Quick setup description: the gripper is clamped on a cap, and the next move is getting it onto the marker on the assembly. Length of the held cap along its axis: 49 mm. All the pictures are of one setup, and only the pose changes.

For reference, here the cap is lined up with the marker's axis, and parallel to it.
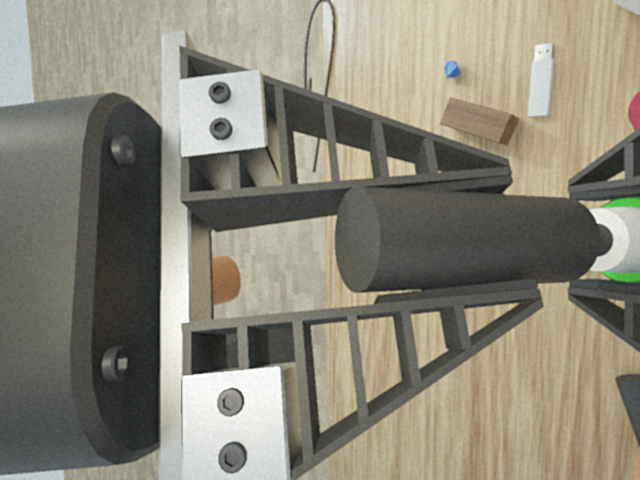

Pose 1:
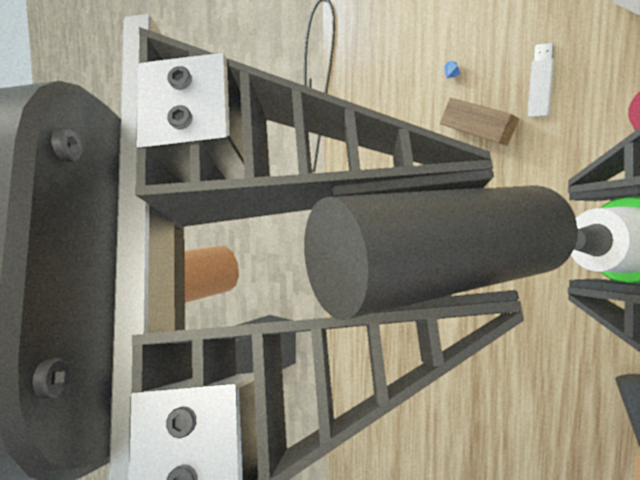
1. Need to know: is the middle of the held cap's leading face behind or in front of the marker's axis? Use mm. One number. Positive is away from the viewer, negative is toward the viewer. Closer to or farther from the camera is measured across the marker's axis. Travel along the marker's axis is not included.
-0.5
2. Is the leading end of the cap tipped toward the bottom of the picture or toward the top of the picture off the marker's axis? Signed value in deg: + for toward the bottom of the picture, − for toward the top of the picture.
-6
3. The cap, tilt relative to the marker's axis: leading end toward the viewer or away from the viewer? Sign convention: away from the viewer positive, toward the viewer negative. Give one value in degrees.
+9
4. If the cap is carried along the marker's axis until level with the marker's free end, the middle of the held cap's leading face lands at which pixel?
(577,230)
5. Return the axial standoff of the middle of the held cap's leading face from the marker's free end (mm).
13.0 mm

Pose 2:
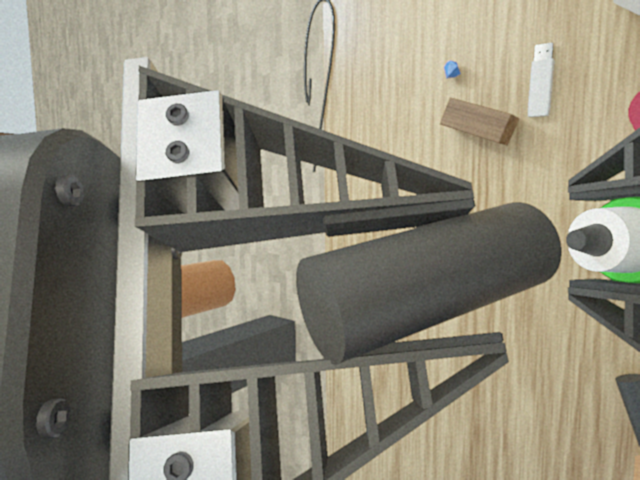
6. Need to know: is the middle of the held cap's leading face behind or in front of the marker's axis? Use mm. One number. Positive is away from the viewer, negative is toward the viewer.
+2.3
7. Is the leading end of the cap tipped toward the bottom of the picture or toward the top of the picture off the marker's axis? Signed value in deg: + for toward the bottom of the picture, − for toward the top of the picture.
-13
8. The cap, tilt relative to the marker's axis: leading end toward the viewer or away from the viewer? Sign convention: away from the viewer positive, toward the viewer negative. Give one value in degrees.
+3
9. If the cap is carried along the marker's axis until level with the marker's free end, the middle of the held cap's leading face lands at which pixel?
(566,243)
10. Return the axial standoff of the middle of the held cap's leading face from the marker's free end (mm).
13.1 mm

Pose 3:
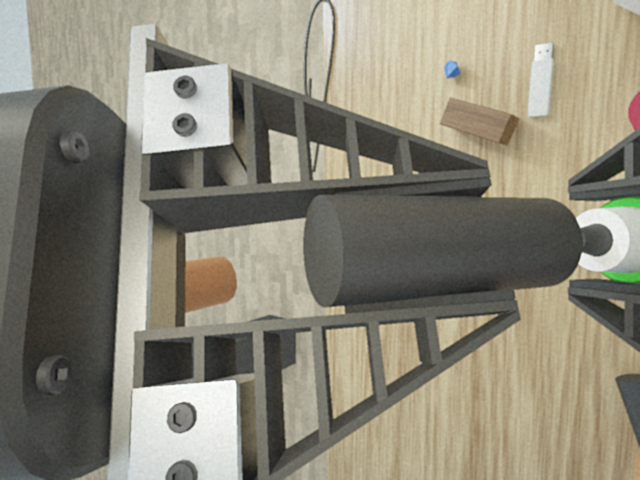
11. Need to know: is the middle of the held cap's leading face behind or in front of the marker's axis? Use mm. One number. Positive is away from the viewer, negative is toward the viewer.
-1.5
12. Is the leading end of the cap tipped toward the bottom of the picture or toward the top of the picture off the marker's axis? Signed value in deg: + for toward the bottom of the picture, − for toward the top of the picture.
-2
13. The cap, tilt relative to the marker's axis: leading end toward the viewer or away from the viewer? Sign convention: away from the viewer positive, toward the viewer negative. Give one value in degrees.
0
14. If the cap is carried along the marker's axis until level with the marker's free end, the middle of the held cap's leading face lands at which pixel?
(582,242)
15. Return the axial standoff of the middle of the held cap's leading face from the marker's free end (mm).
11.8 mm

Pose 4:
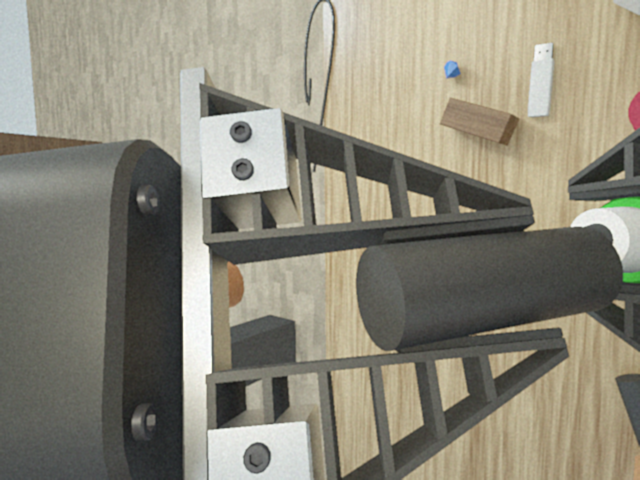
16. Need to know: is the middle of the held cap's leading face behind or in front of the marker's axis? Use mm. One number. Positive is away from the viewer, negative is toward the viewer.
-1.5
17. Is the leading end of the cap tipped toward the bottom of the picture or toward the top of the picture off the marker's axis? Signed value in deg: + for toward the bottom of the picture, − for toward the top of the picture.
-5
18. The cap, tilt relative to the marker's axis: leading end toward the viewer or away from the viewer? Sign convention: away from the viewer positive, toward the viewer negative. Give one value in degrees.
-1
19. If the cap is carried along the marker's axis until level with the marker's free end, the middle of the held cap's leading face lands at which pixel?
(583,268)
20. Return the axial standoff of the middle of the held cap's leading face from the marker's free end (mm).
0.9 mm

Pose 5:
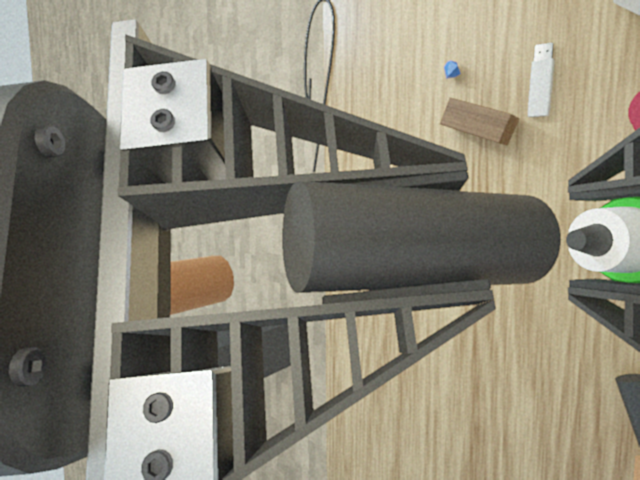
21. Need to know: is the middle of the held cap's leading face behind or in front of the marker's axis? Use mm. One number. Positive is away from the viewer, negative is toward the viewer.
0.0
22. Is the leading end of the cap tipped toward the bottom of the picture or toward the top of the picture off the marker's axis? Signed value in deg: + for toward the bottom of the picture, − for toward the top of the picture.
0
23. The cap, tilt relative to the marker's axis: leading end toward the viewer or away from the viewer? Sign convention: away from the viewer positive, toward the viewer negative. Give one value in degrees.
0
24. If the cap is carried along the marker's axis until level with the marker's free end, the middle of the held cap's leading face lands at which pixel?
(575,239)
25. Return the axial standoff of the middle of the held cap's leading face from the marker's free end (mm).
15.4 mm
